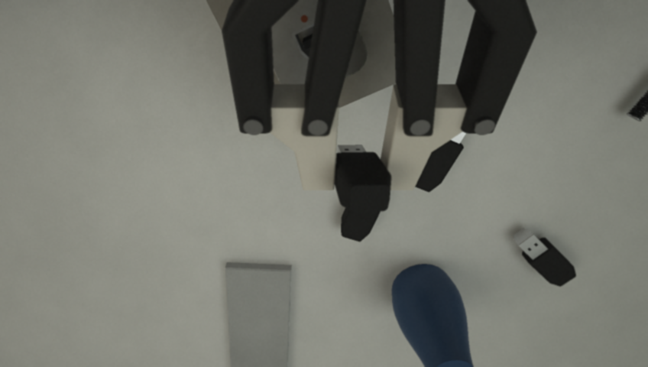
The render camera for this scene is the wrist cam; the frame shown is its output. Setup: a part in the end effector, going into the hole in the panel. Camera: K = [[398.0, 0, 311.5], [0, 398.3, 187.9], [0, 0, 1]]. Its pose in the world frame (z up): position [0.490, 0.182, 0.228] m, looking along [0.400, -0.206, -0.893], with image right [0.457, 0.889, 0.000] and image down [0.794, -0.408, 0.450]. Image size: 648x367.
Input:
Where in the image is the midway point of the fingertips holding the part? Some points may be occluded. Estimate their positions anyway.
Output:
[357, 177]

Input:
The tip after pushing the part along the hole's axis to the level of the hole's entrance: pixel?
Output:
[349, 154]

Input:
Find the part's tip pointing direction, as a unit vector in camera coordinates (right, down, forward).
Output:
[-0.05, -0.38, 0.93]

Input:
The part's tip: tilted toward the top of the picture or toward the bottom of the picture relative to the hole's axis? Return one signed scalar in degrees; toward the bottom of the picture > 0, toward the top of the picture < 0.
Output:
5

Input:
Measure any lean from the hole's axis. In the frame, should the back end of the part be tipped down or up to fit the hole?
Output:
down

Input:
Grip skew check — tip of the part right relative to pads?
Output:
No

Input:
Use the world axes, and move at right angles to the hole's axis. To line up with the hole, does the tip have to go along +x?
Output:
No

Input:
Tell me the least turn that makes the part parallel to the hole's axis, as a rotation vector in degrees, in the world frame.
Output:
[5, 3, 0]

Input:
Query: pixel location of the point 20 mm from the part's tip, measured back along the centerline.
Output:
[359, 176]

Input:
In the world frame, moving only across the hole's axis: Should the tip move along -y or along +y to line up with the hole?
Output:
+y

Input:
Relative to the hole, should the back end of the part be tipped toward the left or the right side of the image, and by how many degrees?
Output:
Toward the left side, 3 degrees

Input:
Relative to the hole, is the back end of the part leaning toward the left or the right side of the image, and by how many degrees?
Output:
Toward the right side, 3 degrees

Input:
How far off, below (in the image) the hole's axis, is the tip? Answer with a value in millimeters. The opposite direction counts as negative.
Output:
35.2

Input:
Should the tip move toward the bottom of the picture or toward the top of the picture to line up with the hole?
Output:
Up

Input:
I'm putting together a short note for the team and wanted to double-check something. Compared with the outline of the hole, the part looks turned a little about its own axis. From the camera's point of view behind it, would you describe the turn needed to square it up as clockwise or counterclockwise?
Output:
Counterclockwise

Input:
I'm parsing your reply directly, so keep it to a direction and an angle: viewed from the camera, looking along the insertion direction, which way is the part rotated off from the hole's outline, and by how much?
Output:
clockwise 24°

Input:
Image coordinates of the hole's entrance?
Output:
[313, 41]

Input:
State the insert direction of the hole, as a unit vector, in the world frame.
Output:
[0.00, 0.00, -1.00]

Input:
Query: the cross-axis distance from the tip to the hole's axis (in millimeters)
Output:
37.1
